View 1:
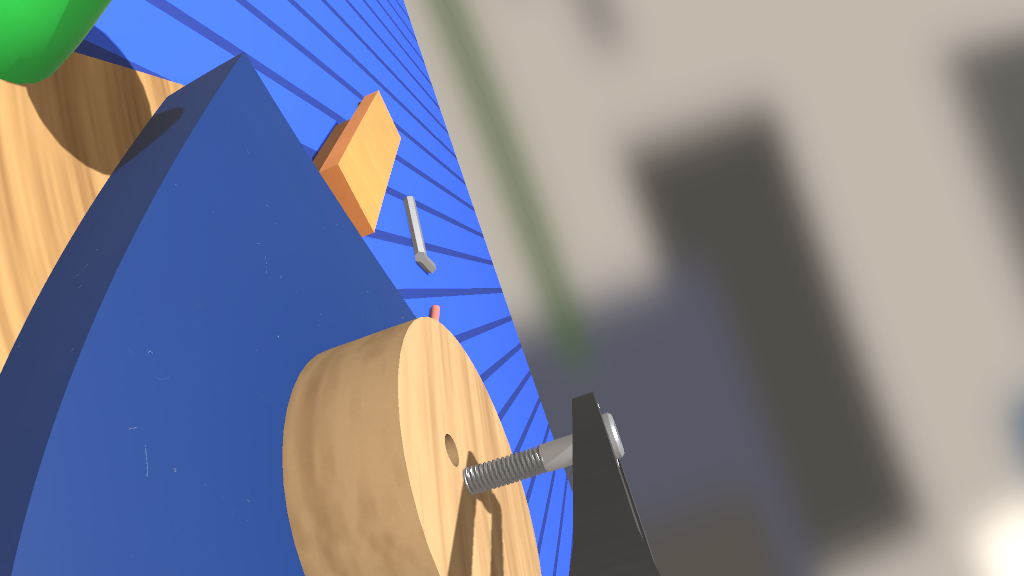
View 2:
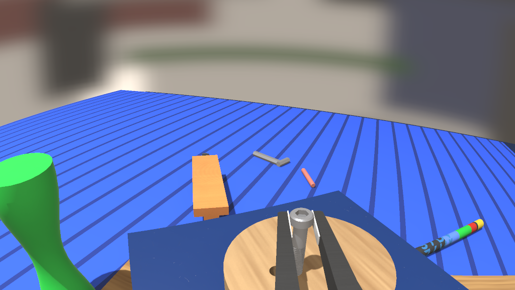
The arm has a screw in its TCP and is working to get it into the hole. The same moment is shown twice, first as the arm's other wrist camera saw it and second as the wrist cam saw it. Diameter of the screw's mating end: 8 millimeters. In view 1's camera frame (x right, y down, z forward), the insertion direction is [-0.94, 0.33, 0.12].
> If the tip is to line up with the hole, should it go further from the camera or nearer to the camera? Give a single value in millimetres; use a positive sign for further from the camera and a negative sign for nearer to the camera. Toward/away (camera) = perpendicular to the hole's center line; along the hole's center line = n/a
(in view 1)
-5.6

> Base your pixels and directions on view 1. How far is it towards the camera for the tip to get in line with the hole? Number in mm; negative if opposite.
5.6

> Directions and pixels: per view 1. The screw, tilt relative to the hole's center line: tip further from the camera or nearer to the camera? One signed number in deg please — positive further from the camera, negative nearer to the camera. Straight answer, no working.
1

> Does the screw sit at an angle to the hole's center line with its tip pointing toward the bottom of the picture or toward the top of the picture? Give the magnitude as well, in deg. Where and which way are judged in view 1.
Down, 1°
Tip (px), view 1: (468, 481)
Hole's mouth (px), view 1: (452, 450)
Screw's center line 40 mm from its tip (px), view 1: (610, 436)
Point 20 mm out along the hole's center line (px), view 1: (523, 428)
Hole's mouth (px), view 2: (277, 271)
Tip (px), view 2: (295, 271)
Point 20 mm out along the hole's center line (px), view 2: (279, 245)
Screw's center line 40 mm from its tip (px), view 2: (301, 216)
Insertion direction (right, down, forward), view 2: [-0.03, 0.94, 0.35]
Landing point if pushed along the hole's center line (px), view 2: (295, 271)
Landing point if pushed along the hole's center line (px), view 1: (467, 481)
